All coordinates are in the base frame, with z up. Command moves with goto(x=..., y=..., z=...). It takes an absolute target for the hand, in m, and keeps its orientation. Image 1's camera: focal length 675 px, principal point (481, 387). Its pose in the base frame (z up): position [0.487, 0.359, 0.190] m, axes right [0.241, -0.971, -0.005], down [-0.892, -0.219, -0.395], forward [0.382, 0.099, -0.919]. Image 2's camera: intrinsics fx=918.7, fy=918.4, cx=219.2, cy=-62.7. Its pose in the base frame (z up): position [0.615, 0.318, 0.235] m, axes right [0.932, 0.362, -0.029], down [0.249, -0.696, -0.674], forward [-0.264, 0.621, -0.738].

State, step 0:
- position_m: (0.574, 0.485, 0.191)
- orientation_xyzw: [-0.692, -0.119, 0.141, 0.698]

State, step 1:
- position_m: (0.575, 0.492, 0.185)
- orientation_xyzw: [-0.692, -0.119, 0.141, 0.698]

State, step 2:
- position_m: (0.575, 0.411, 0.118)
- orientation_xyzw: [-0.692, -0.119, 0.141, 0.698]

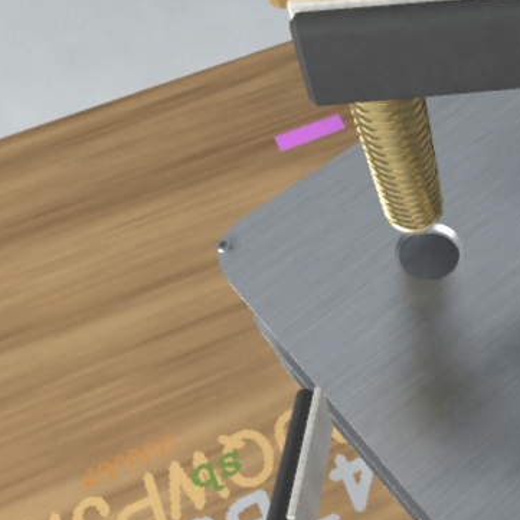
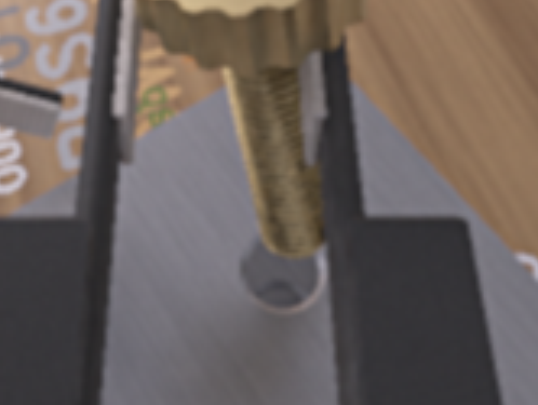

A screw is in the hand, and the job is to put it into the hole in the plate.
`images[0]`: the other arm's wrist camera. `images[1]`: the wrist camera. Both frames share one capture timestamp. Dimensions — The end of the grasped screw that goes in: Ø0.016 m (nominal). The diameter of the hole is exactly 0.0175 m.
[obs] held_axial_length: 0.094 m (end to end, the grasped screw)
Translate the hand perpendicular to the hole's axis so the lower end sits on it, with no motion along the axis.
goto(x=0.573, y=0.408, z=0.118)
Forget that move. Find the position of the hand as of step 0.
(0.574, 0.485, 0.191)
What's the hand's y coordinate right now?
0.411
